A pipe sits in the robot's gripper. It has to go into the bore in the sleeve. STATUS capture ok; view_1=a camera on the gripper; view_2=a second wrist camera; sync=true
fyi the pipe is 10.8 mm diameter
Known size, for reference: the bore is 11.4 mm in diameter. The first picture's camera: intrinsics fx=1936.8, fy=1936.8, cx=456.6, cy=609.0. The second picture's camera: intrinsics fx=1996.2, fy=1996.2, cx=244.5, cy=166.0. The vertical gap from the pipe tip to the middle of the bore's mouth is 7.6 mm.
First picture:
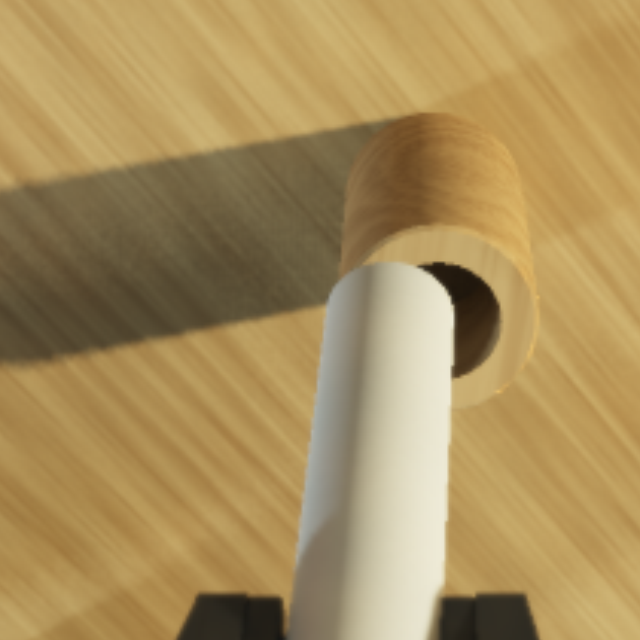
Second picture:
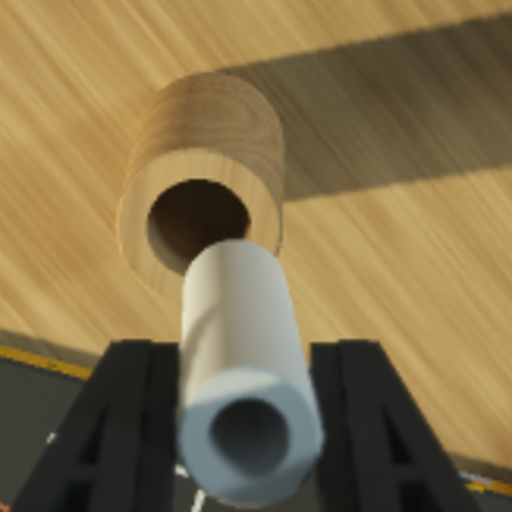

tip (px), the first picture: (390, 315)
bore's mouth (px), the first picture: (438, 322)
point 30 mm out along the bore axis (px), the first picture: (443, 485)
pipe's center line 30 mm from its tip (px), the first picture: (370, 552)
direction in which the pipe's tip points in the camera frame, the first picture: [0.02, -0.69, 0.73]
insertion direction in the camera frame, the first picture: [-0.02, -0.54, 0.84]
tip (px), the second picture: (235, 290)
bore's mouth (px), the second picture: (198, 229)
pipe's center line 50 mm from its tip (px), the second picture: (246, 403)
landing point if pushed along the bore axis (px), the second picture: (237, 264)
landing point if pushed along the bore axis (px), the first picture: (390, 280)
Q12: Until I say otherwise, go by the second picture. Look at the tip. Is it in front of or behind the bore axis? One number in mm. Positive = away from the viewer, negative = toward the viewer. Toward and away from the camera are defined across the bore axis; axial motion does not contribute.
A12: 3.6
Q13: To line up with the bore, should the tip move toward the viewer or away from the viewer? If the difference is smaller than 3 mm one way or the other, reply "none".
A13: toward
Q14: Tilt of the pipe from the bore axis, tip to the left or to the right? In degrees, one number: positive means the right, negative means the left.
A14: -1
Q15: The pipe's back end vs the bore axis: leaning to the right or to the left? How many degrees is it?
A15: right, 1°
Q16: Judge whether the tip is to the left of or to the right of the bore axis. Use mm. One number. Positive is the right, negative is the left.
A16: 4.5
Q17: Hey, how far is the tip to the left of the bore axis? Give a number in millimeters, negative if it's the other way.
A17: -4.5
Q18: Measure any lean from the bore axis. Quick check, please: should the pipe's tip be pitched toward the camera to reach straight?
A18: Yes
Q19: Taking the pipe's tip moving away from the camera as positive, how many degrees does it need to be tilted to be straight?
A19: -11°
